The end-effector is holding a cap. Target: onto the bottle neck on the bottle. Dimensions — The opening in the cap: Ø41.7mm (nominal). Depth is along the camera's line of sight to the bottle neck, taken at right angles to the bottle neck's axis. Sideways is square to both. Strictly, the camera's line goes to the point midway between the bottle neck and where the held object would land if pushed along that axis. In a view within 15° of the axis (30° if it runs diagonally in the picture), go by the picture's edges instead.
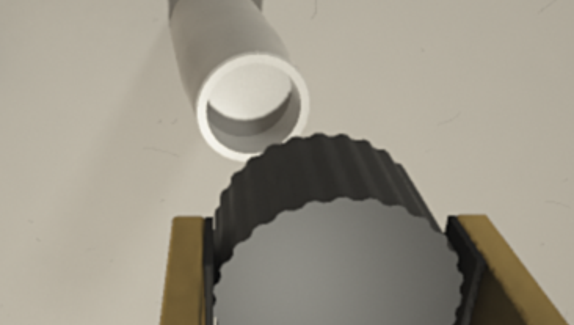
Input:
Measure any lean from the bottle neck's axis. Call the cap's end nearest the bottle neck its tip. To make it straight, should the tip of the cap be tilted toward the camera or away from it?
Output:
The tip should be tilted 4° toward the camera.
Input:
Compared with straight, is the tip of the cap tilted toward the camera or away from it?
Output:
The tip is tilted 4° away from the camera.
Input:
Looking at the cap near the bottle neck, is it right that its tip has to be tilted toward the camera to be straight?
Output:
Yes
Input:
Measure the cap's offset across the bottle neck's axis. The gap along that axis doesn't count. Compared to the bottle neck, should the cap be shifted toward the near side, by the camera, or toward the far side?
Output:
Toward the far side, 3.3 mm.
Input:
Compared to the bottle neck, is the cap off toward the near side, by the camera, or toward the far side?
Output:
Toward the near side, 3.3 mm.
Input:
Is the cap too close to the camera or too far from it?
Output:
Too close
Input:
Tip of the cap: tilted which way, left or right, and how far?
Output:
6° to the right
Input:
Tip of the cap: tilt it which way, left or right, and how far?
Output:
6° to the left
